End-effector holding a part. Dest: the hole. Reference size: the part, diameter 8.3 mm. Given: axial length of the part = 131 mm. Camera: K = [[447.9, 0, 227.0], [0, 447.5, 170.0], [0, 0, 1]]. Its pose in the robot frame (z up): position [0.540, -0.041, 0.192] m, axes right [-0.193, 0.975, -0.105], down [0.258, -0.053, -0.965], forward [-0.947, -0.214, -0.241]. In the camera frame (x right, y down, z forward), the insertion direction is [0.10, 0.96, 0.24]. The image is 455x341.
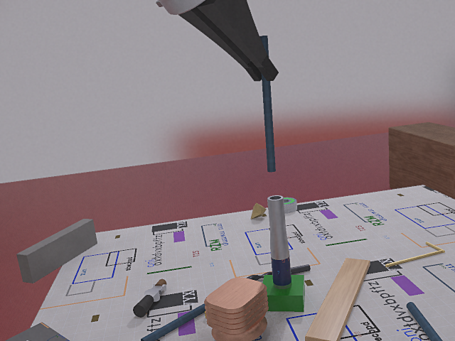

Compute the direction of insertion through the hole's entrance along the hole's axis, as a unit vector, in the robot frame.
[0.00, 0.00, -1.00]

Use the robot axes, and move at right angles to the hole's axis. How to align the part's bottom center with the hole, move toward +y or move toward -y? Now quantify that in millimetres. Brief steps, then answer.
Move to the right ≈ 1.5 mm, along [-0.12, 0.99, 0.00]
Move away from the viewer ≈ 2.6 mm, along [-0.99, -0.12, 0.00]
y: 1.5 × 0.99 + 2.6 × -0.12 = 1.2 mm
So: +y, 1.2 mm

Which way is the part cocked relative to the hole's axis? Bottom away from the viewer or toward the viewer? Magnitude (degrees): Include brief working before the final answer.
If it were straight, the part would be seen about 75° from end-on
It's seen about 80° from end-on
Its tail end leans 80 - 75 = 5° away from the viewer, so its bottom points toward the viewer
So: Toward, 5°

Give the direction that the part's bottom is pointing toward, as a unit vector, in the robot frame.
[0.08, -0.01, -1.00]

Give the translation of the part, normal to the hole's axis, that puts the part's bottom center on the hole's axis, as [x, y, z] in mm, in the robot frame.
[-2.7, 1.1, 0.0]

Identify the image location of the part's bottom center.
(271, 171)

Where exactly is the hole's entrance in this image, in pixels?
(275, 197)

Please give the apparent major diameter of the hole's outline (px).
11 px

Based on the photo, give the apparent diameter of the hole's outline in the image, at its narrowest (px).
4 px

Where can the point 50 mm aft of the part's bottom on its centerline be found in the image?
(268, 121)

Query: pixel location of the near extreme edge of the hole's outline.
(275, 199)

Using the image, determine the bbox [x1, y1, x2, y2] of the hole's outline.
[269, 196, 281, 199]

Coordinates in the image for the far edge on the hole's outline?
(275, 196)

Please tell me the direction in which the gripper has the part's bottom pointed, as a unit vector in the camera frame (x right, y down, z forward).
[0.08, 0.98, 0.16]

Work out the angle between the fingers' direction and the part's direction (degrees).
45°

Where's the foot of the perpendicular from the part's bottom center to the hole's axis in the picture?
(273, 170)

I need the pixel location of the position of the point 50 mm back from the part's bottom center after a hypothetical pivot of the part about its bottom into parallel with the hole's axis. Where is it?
(267, 121)

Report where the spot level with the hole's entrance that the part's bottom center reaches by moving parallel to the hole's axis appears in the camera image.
(273, 198)
